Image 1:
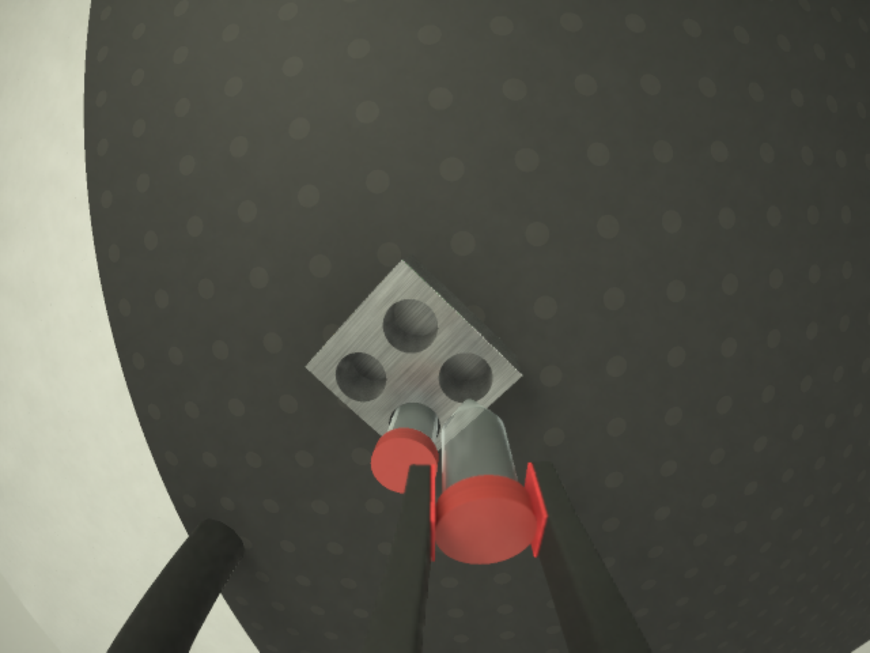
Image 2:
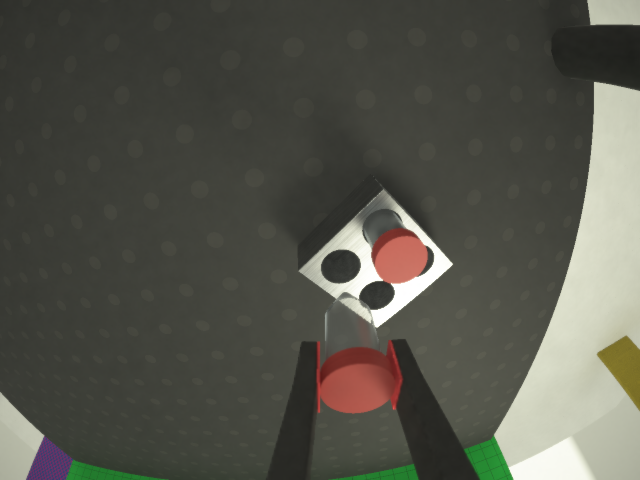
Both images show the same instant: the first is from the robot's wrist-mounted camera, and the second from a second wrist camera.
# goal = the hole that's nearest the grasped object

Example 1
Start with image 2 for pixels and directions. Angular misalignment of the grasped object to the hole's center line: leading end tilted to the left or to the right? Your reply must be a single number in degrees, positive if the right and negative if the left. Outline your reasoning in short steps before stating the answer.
Leading end at x=345, y=296
50 mm back along its center line: x=351, y=342
If it were straight, that would be at x=357, y=350
The difference has a component of 4.1 px to the left
At about 1.82 px/mm, that's 4.1 / 1.82 = 2.3 mm
Its back end leans asin(2.3 / 50) = 3° that way, so its leading end points to the right
Answer: 3
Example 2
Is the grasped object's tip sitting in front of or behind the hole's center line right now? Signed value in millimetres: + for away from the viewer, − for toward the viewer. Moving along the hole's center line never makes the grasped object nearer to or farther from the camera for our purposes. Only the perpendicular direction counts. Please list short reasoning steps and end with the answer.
Image 2: leading end at x=345, y=296, hole at x=341, y=267
Image 1: leading end at x=469, y=405, hole at x=465, y=378
Let g be the gap along the axis, d the offset away from image 2's camera, and s the offset to the right in image 2
s ≈ -2.0 mm
In image 2 it looks 20.2 mm out along the axis: 0.55 g + 0.84 d + 0.01 s = 20.2
In image 1 it looks 13.5 mm out along the axis: 0.35 g - 0.91 d + 0.21 s = 13.5
Solving: g = 37.9 mm, d = -0.7 mm
Answer: -0.7
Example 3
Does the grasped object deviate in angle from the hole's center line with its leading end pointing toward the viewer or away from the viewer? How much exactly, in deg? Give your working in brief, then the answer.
Leading end at x=345, y=296
50 mm back along its center line: x=351, y=342
If it were straight, that would be at x=357, y=350
The difference has a component of 7.8 px toward the viewer
At about 1.19 px/mm, that's 7.8 / 1.19 = 6.6 mm
Its back end leans asin(6.6 / 50) = 8° that way, so its leading end points away from the viewer
Answer: 8 degrees away
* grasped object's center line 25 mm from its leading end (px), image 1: x=473, y=433
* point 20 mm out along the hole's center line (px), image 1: x=465, y=391
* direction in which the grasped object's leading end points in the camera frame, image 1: [0.00, -0.35, 0.94]
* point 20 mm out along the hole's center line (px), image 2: x=344, y=281
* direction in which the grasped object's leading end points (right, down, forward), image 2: [0.00, -0.35, 0.94]
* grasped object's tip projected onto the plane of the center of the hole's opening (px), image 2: x=338, y=267
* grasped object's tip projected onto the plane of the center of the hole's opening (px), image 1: x=469, y=378
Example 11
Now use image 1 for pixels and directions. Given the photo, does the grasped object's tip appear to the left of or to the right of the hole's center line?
right
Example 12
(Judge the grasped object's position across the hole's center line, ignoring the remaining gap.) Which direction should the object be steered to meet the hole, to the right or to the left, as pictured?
It should be steered to the left.
